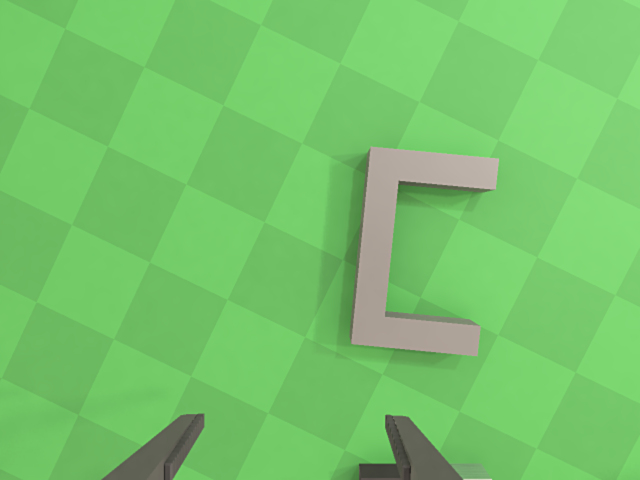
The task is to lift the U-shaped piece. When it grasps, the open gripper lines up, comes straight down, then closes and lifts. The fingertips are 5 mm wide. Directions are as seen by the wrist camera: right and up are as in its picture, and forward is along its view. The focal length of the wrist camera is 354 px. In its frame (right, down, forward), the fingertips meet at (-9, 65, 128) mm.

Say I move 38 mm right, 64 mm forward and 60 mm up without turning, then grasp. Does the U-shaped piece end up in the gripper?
Yes

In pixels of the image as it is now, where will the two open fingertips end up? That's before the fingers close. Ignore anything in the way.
(313, 249) and (433, 249)
